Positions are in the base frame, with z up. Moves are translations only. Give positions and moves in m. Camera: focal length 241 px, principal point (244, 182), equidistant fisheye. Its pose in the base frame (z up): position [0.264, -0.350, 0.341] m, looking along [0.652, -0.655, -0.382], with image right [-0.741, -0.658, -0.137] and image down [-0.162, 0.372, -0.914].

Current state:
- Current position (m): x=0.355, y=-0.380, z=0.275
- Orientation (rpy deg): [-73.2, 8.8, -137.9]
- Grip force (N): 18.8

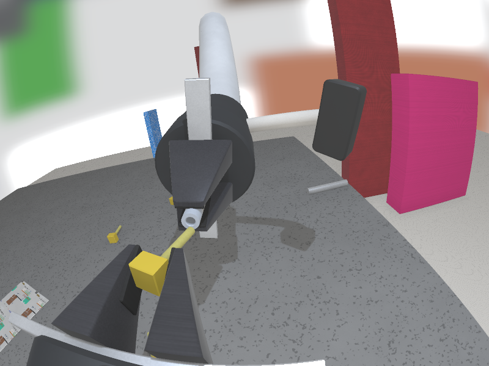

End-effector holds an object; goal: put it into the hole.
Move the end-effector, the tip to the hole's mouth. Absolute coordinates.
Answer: x=0.355, y=-0.381, z=0.280
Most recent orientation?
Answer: [-73.2, 8.8, -137.9]
